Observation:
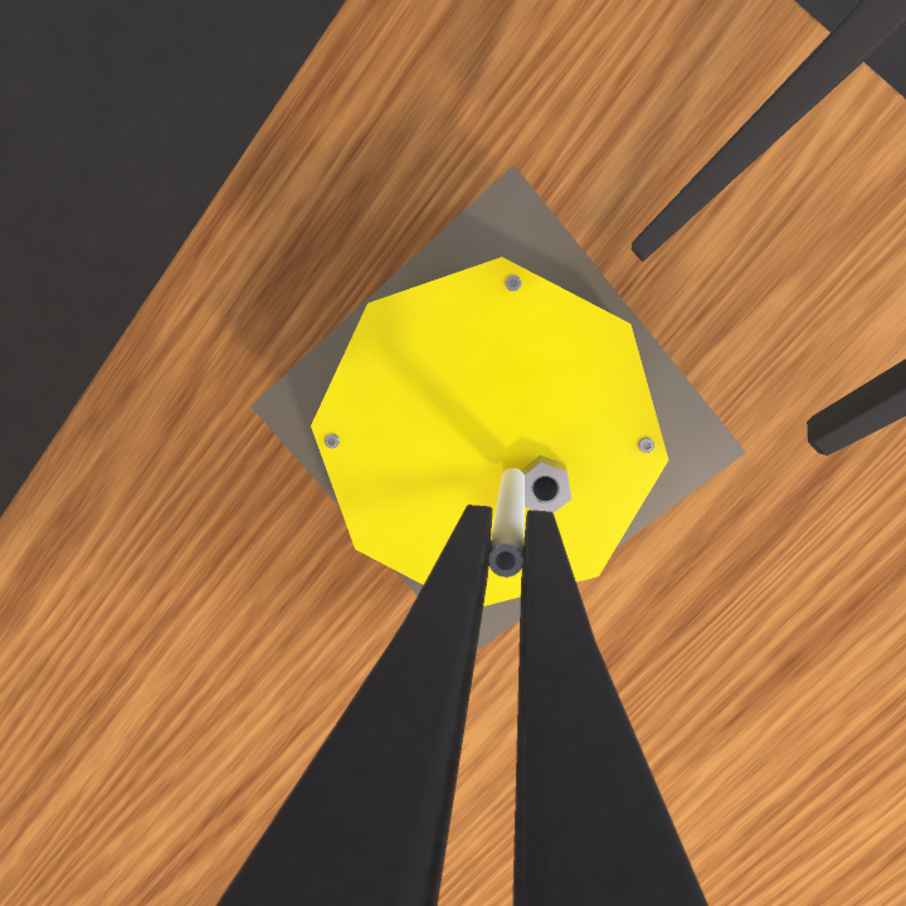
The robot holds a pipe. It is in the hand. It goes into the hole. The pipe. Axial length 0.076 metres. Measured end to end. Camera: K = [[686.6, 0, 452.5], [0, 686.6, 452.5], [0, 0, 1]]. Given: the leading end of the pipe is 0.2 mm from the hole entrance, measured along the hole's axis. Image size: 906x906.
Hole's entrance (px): [545, 489]
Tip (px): [513, 479]
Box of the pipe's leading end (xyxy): [501, 467, 524, 490]
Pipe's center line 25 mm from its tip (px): [511, 499]
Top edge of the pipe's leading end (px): [513, 467]
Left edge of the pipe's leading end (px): [501, 479]
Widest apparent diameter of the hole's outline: 25 px
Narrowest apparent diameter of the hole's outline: 24 px
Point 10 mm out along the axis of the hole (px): [546, 497]
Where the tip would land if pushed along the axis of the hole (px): [513, 479]
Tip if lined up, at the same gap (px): [545, 489]
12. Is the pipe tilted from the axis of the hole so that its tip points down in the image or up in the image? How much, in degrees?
0°
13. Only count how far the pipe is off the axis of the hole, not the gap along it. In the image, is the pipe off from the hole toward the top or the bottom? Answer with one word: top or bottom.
top
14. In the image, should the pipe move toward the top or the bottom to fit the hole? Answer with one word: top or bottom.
bottom
